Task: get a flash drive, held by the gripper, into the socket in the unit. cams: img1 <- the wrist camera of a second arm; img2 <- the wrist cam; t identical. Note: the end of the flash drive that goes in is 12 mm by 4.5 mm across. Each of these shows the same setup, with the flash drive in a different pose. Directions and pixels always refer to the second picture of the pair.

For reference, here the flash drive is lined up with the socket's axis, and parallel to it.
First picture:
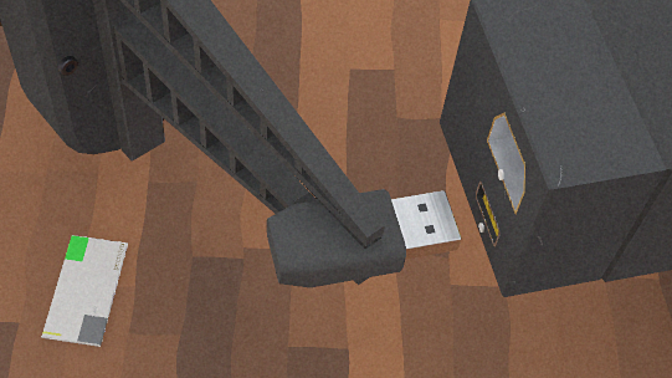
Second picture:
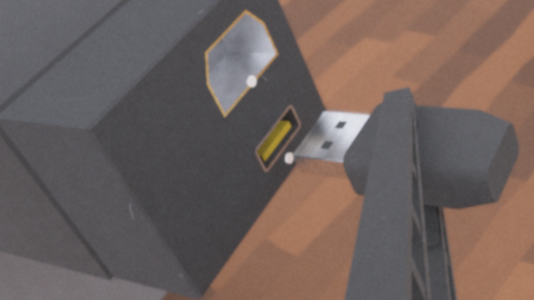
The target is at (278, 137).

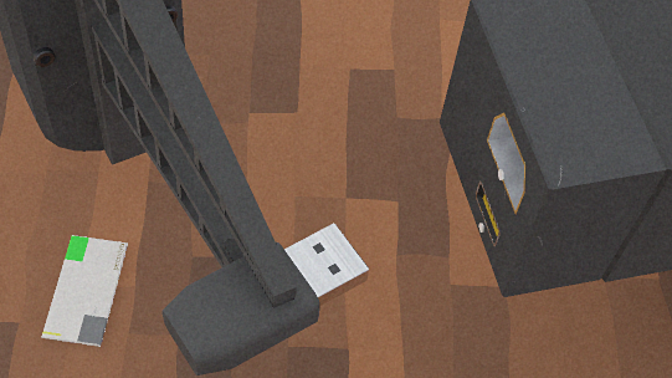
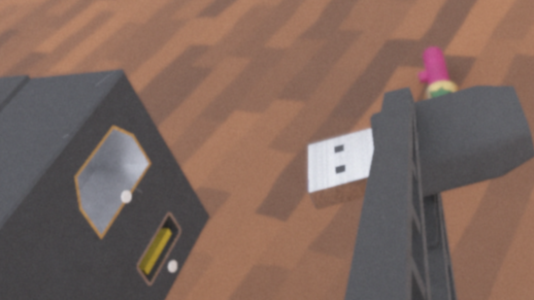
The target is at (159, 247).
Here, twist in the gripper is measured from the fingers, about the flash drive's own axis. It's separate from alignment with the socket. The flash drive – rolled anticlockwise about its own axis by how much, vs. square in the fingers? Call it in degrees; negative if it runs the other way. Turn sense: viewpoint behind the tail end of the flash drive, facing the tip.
0
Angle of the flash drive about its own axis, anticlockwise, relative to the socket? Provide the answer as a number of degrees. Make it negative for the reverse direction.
0
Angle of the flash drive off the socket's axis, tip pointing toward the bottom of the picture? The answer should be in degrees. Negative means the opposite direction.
14
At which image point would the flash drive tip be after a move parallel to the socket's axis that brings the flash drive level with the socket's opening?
(159, 181)
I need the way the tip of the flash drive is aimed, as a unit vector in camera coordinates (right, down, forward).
[-0.96, 0.27, 0.08]
